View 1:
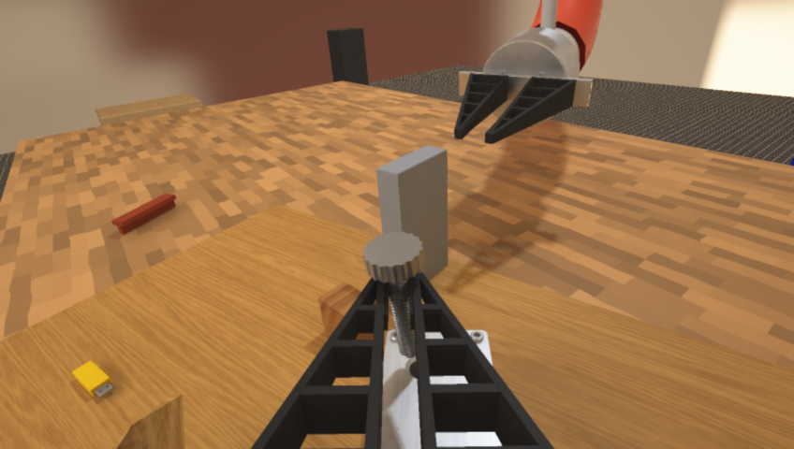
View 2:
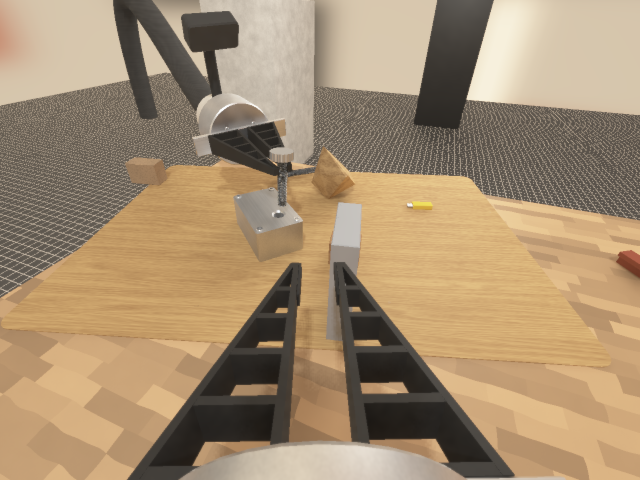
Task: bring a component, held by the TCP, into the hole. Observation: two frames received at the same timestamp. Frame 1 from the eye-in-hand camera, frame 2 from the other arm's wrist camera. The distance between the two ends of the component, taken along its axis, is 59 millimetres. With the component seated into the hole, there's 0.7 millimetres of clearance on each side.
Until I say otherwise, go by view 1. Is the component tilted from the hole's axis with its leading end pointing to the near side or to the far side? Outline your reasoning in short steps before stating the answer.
Leading end at (410,350)
50 mm back along its center line: (395,266)
If it were straight, that would be at (403,262)
The difference has a component of 3.1 px to the near side
At about 1.4 px/mm, that's 3.1 / 1.4 = 2.2 mm
Its top leans asin(2.2 / 50) = 3° that way, so its leading end points to the far side
Answer: Far side

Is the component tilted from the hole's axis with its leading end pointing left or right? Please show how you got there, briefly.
Leading end at (410,350)
50 mm back along its center line: (395,266)
If it were straight, that would be at (403,262)
The difference has a component of 8.6 px left
At about 2.46 px/mm, that's 8.6 / 2.46 = 3.5 mm
Its top leans asin(3.5 / 50) = 4° that way, so its leading end points right
Answer: Right
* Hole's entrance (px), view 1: (420,366)
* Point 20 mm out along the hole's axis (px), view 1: (419,335)
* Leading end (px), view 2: (282,204)
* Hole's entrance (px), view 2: (278,214)
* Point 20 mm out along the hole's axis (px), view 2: (277,198)
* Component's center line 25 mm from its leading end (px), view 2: (282,183)
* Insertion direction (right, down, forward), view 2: [-0.02, 0.82, 0.57]
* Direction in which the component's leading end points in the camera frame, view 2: [-0.05, 0.86, 0.51]
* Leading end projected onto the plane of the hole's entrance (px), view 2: (282,213)
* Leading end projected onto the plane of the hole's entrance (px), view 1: (411,366)

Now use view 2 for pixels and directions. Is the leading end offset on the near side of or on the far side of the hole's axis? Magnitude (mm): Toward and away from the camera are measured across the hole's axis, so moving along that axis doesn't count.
1.5 mm to the far side

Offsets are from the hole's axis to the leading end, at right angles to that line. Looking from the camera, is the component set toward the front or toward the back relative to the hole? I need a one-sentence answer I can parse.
It is set toward the back.

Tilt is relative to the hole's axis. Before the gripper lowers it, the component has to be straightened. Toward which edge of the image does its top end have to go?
Left
